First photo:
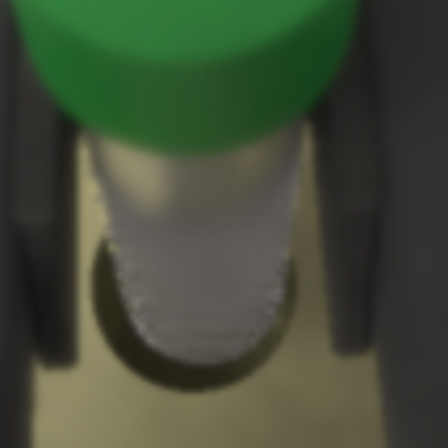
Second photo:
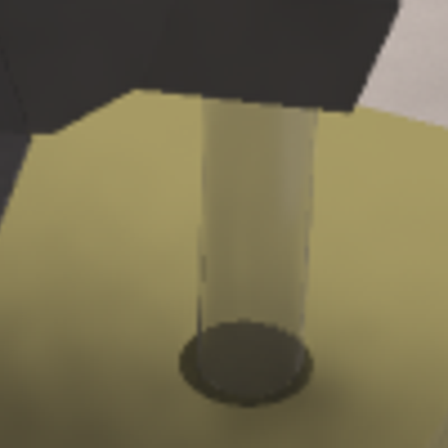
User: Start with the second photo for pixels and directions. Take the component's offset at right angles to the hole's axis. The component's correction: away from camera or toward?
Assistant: Away from the camera.

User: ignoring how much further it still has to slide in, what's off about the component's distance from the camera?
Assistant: it's too close

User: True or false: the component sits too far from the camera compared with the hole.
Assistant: False
